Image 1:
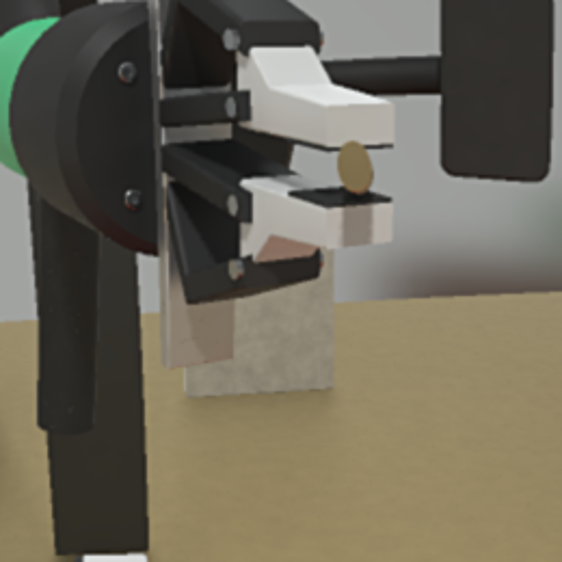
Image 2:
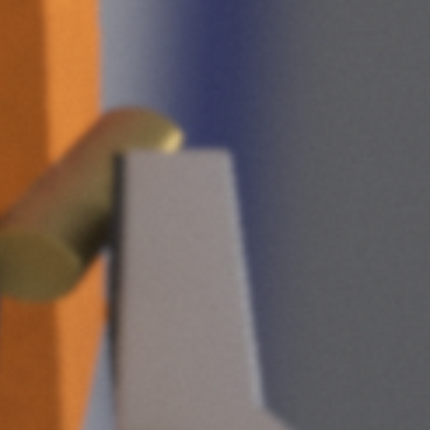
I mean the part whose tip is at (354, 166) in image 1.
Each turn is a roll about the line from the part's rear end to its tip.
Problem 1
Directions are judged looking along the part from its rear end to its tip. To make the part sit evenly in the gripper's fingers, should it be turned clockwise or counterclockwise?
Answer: Counterclockwise
